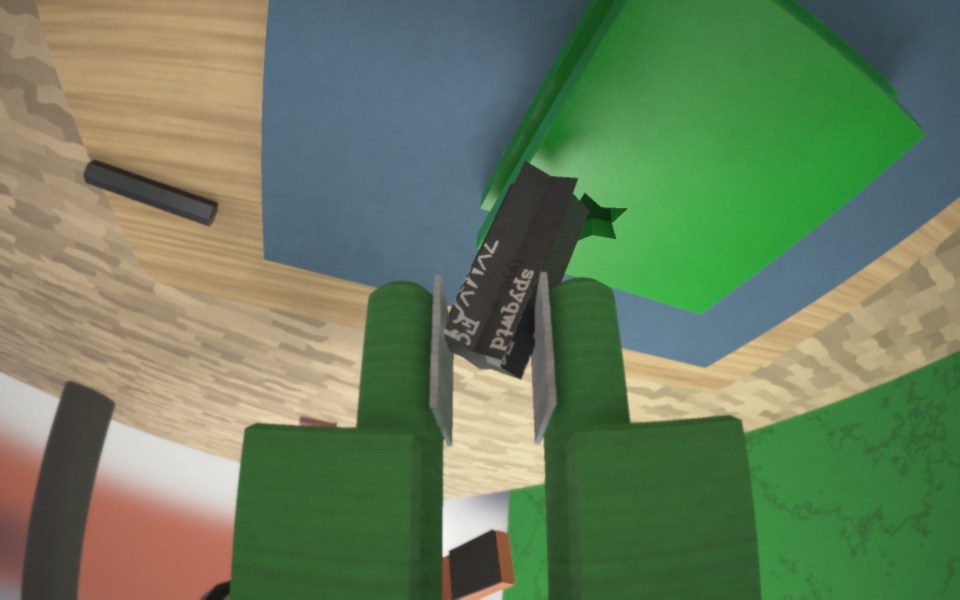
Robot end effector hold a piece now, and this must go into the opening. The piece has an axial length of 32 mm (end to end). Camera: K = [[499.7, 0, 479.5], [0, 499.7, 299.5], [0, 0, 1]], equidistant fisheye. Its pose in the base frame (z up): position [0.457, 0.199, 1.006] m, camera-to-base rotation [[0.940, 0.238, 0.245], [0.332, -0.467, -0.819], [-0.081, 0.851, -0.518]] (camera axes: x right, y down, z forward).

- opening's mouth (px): (589, 220)
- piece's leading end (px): (550, 189)
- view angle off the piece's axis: 58.9°
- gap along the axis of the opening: 7.4 mm
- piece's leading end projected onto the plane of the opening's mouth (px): (549, 161)

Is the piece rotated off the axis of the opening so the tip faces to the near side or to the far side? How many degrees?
9.5° to the near side

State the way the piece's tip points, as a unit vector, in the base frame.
[0.24, 0.31, -0.92]

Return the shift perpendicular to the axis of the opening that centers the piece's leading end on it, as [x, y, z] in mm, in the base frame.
[14.8, -11.5, 0.0]

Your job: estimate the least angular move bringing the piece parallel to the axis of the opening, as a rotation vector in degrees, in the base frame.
[-18, 14, 0]

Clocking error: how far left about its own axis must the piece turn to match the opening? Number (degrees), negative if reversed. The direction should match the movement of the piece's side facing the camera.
-21.2

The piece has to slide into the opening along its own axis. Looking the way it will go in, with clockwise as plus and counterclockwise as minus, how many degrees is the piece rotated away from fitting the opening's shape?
-21.2°

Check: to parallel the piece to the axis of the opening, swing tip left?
yes

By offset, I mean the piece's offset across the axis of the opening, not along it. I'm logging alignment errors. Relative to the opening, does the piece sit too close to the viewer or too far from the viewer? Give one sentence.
It sits too close to the viewer.

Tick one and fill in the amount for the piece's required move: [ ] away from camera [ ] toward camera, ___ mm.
Away from camera, 17.3 mm
